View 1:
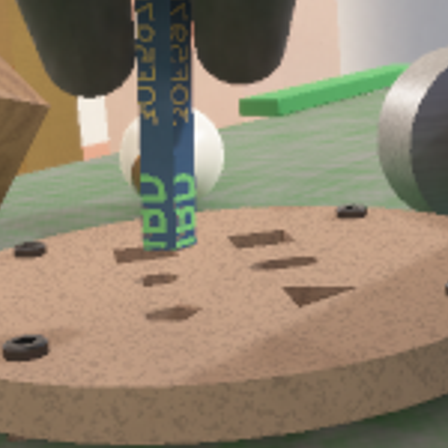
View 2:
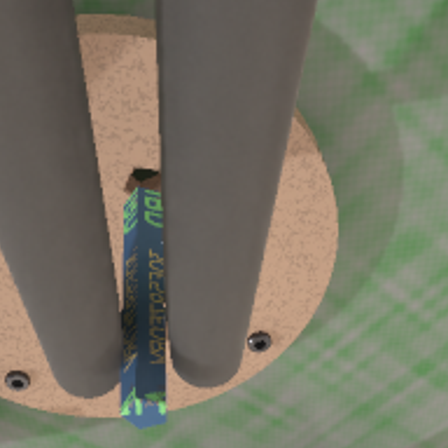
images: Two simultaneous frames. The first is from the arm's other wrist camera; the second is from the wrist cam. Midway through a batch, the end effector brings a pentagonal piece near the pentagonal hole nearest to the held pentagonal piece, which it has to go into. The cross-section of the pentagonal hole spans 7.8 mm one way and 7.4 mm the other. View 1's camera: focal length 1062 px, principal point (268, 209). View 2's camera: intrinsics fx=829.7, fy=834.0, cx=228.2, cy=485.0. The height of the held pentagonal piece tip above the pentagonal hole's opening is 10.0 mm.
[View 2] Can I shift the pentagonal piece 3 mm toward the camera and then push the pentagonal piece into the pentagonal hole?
No. That move goes the wrong way. Tilt the pentagonal piece's tail end 4 degrees right, pivoting on its tip. Roll it 6 degrees counterclockwise, as seen from its tail end. Shift the pentagonal piece 3 mm away from the camera. Then guide it straight in.

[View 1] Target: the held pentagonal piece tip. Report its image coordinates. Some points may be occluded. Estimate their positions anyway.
(167, 246)

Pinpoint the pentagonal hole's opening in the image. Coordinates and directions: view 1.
(170, 312)

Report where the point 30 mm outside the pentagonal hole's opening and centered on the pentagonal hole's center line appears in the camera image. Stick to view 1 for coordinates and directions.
(149, 93)

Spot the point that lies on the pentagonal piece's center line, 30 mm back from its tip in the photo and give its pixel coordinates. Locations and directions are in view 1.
(160, 15)

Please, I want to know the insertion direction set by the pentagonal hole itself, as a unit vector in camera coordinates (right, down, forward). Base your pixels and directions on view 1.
[0.08, 0.98, 0.20]

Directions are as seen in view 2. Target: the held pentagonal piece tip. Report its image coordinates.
(145, 202)

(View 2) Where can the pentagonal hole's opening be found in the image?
(145, 185)

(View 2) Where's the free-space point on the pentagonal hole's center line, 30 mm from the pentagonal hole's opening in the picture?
(156, 289)

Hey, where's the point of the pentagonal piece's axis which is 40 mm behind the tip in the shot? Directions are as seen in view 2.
(145, 365)

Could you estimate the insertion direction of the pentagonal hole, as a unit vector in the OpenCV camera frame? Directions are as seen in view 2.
[-0.12, -0.80, 0.58]

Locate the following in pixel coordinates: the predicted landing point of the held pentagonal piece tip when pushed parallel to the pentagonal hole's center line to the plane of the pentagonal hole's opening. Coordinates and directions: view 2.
(141, 170)

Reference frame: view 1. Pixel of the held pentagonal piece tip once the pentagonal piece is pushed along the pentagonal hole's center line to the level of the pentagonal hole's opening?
(174, 319)

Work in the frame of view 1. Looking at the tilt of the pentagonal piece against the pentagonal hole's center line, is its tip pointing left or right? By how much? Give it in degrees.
left, 4 degrees

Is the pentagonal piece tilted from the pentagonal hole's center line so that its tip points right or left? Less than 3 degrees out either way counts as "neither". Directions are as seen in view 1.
left
